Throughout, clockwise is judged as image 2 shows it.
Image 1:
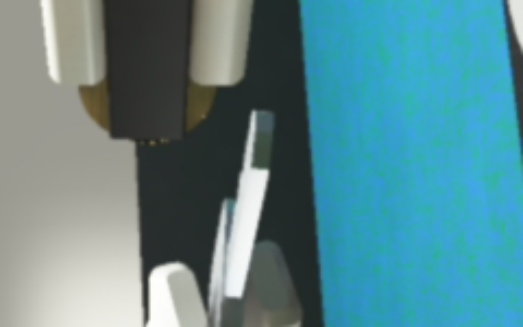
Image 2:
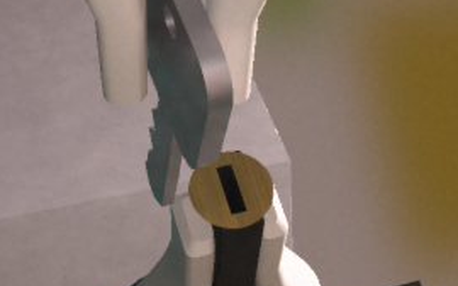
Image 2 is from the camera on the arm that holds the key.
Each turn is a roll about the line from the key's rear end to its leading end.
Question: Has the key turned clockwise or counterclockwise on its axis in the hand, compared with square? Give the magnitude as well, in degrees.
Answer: counterclockwise, 20°
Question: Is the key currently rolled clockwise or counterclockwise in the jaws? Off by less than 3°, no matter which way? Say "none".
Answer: counterclockwise
